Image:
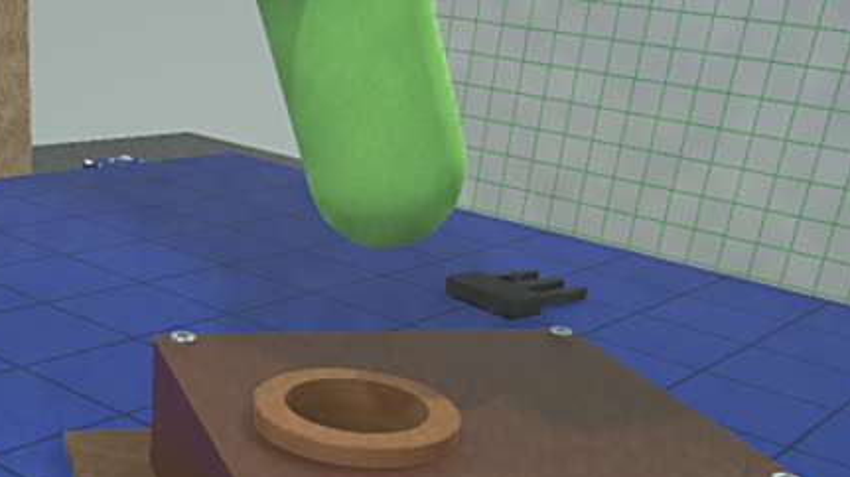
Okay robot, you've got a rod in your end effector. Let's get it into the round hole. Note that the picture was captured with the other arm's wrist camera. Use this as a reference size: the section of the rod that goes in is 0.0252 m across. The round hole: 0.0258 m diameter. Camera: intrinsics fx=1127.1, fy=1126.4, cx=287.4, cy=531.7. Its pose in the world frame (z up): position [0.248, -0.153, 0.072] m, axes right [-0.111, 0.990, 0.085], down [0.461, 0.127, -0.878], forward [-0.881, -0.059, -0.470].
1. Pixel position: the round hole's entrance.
[357, 404]

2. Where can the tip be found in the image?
[405, 242]

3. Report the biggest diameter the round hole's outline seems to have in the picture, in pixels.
147 px

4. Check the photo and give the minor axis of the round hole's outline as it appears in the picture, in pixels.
54 px

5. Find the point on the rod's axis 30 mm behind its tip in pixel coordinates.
[356, 50]

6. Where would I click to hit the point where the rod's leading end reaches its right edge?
[420, 238]

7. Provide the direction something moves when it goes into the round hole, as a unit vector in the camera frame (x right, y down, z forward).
[-0.08, 0.88, 0.47]

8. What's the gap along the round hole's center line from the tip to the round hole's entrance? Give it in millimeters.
29.3 mm

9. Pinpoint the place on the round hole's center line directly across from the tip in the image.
[377, 237]

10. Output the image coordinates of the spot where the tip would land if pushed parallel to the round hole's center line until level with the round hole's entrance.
[383, 409]

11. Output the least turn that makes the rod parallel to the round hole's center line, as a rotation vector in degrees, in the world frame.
[-22, 1, 0]

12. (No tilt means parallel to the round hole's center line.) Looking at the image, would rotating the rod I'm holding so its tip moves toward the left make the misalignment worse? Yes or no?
No

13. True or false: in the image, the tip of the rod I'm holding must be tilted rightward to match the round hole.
False

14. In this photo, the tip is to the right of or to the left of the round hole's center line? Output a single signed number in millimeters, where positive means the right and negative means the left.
4.7

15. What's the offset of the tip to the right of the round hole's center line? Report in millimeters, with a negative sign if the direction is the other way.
4.7

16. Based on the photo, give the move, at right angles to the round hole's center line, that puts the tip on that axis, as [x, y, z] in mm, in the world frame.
[-1.1, -4.7, 0.0]

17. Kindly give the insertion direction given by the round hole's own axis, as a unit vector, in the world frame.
[0.00, 0.00, -1.00]

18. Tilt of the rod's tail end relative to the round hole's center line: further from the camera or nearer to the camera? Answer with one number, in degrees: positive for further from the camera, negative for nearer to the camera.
1

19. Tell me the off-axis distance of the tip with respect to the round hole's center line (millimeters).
4.8 mm
